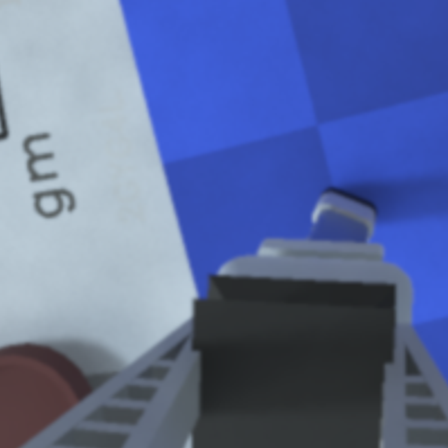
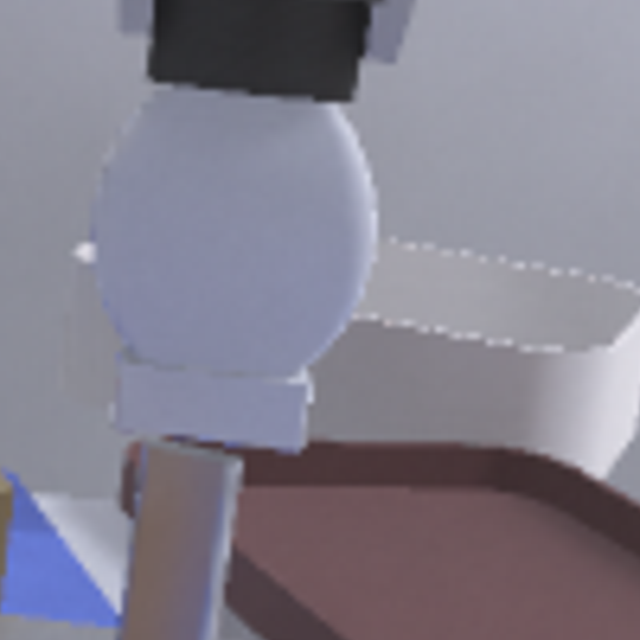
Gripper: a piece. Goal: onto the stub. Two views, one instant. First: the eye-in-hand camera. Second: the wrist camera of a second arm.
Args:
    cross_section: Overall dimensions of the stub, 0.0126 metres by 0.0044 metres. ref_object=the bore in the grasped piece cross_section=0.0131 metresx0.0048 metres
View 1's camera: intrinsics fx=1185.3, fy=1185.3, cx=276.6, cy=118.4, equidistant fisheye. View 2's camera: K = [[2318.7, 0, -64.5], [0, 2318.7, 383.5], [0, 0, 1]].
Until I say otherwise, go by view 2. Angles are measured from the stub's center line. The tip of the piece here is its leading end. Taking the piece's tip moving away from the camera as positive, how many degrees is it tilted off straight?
-2°
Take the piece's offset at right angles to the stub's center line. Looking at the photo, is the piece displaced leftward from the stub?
No
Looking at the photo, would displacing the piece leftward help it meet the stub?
Yes
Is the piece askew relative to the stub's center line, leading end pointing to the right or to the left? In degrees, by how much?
1° right
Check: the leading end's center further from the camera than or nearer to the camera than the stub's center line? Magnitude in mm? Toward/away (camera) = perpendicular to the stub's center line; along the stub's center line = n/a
1 mm further
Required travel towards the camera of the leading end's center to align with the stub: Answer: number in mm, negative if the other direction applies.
+1
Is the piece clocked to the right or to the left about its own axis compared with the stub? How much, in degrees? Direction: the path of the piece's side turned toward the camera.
20° right
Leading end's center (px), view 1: [321, 278]
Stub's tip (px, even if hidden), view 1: [329, 269]
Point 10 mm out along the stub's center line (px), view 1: [326, 281]
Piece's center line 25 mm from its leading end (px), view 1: [312, 314]
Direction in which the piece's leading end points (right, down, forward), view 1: [0.10, -0.11, 0.99]
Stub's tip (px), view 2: [192, 450]
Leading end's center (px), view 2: [205, 427]
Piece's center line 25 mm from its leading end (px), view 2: [231, 228]
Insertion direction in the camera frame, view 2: [-0.11, 0.96, 0.25]
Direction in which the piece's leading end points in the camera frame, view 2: [-0.10, 0.97, 0.21]
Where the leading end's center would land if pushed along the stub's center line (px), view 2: [202, 449]
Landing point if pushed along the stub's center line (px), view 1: [322, 275]
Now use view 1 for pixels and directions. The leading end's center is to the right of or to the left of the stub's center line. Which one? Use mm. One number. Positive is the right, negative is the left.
-1
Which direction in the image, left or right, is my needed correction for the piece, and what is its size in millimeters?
Right, 1 mm
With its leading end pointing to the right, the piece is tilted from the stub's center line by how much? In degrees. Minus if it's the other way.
0
